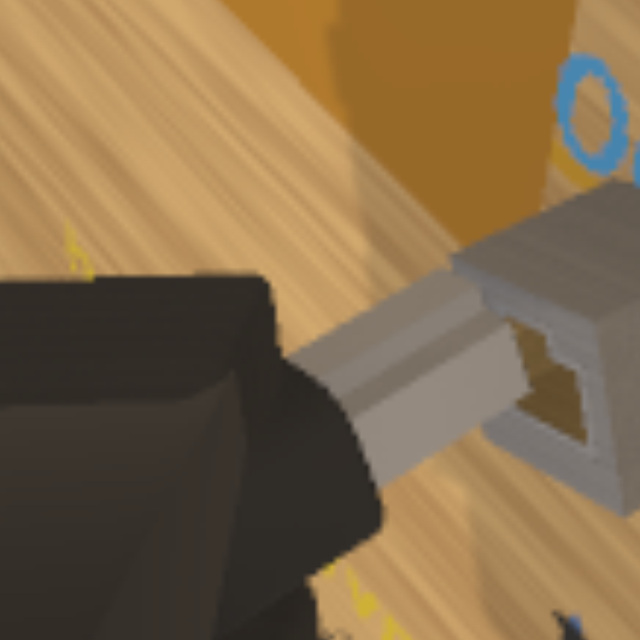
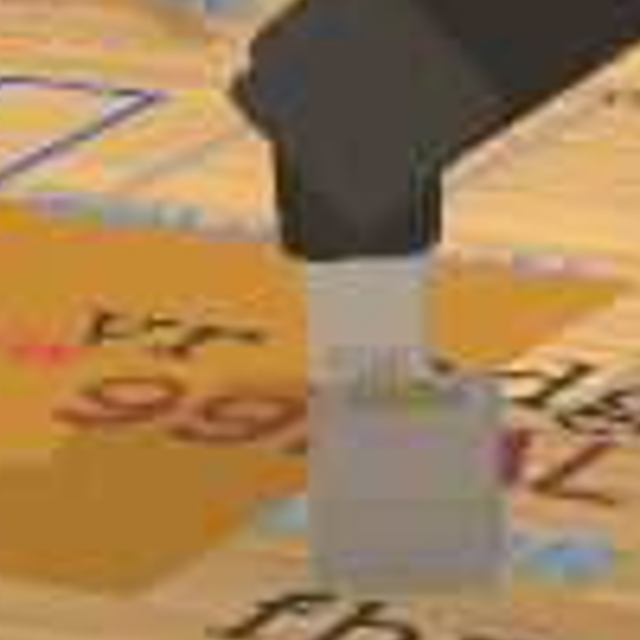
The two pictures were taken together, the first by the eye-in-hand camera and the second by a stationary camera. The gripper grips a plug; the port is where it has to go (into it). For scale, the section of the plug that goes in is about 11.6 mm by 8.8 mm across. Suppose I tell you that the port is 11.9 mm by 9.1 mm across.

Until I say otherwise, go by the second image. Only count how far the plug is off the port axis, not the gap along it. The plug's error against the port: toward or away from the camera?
Away

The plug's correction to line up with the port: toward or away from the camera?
Toward

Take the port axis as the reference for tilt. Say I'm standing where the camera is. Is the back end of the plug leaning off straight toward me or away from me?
Toward

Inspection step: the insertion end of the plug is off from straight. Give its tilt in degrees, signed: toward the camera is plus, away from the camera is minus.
-7°

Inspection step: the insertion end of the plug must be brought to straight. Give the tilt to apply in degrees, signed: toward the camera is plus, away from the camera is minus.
7°

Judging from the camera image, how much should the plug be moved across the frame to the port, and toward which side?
3.5 mm toward the right

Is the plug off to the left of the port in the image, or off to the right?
It's off to the left.
